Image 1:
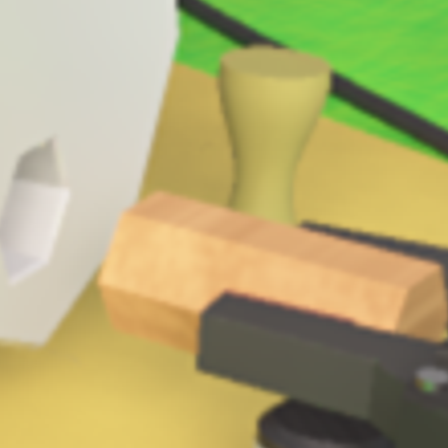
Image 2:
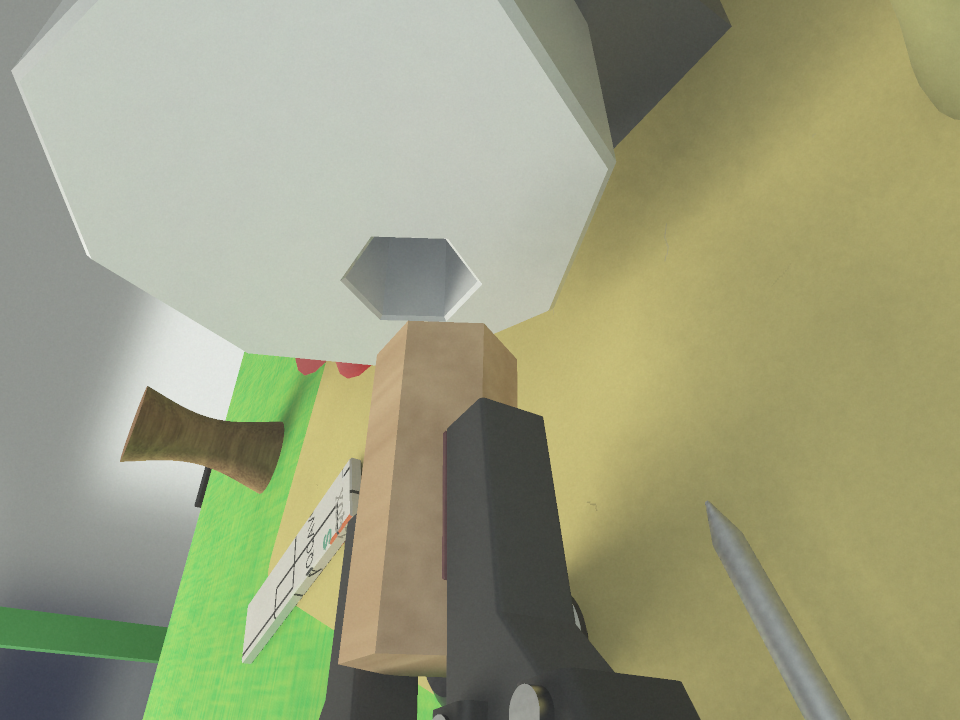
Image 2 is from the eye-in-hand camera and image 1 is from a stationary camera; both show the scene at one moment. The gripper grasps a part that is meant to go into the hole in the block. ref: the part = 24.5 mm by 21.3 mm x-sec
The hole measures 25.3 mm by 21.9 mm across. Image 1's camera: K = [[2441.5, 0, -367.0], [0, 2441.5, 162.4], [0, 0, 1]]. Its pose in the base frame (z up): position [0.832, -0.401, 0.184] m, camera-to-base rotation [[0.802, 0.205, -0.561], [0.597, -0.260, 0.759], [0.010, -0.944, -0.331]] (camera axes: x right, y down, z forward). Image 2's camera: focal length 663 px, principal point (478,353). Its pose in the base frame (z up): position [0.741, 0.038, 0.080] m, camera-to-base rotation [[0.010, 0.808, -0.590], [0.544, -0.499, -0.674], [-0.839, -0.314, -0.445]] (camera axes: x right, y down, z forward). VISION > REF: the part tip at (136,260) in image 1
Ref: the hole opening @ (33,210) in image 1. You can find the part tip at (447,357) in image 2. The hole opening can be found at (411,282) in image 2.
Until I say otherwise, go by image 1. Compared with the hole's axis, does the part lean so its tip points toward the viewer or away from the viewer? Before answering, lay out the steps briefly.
If it were straight, the part would be seen about 68° from end-on
It's seen about 64° from end-on
Its tail end leans 68 - 64 = 4° toward the viewer, so its tip points away from the viewer
Final answer: Away
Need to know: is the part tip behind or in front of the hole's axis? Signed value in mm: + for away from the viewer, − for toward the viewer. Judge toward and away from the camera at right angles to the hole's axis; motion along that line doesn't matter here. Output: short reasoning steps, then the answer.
Image 1: tip at (136,260), hole at (33,210)
Image 2: tip at (447,357), hole at (411,282)
Let g be the gap along the axis, d the offset away from image 1's camera, and s the offset downward in image 1
s ≈ 4.0 mm
In image 1 it looks 18.4 mm out along the axis: 0.91 g + 0.42 d = 18.4
In image 2 it looks 12.5 mm out along the axis: 0.74 g - 0.45 d + 0.5 s = 12.5
Solving: g = 17.6 mm, d = 5.6 mm
Final answer: 5.6
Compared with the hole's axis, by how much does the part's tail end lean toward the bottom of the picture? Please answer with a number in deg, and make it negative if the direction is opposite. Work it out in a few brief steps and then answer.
Tip at (136,260)
20 mm back along its center line: (244,291)
If it were straight, that would be at (248,287)
The difference has a component of 3.9 px toward the bottom of the picture
At about 6.12 px/mm, that's 3.9 / 6.12 = 0.6 mm
Its tail end leans asin(0.6 / 20) = 2° that way, so its tip points toward the top of the picture
Final answer: 2
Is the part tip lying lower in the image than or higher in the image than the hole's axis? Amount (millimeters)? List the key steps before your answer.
Tip at (136,260), hole at (33,210)
Gap along the axis ≈ 17.6 mm
Pushed straight in, it lands at (42,236)
Its miss has a component of 23.5 px toward the bottom of the picture
Scale that way ≈ 5.84 px/mm
Offset = 23.5 / 5.84 = 4.0 mm
Final answer: Lower, 4.0 mm
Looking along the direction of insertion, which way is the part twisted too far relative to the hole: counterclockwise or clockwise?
counterclockwise
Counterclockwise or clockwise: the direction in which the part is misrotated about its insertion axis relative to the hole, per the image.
counterclockwise
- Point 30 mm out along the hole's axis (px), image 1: (198,250)
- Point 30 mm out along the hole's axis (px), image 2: (402,418)
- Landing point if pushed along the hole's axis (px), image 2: (448,282)
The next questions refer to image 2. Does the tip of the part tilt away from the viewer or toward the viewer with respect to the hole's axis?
Toward
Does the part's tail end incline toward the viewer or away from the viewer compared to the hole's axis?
Away
